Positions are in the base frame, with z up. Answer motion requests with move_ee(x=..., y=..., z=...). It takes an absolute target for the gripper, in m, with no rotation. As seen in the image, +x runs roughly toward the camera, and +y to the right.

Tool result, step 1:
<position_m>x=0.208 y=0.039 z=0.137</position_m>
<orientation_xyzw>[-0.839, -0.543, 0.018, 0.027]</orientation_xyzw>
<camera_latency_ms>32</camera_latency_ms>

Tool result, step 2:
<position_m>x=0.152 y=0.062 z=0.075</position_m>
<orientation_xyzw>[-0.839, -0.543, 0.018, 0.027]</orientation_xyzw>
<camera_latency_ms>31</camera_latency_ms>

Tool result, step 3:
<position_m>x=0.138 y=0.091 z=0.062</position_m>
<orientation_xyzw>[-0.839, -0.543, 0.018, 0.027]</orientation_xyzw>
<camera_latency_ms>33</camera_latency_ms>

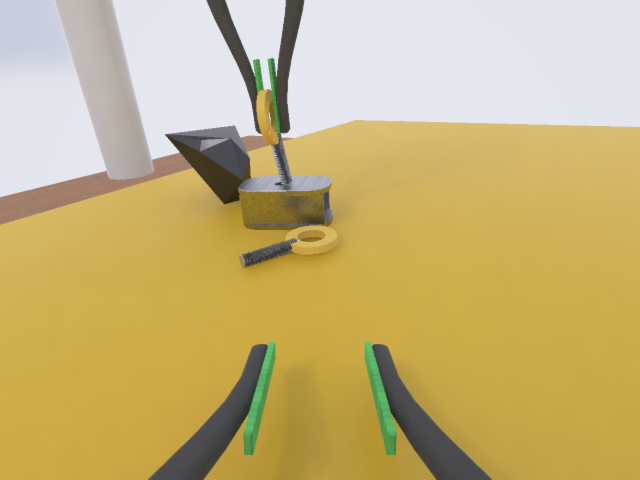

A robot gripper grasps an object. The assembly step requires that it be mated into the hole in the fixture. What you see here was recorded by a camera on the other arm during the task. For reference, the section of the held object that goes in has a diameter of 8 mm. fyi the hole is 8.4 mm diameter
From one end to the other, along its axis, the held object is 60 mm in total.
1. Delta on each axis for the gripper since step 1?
x=-0.070 y=0.052 z=-0.075
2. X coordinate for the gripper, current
0.138
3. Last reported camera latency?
33 ms
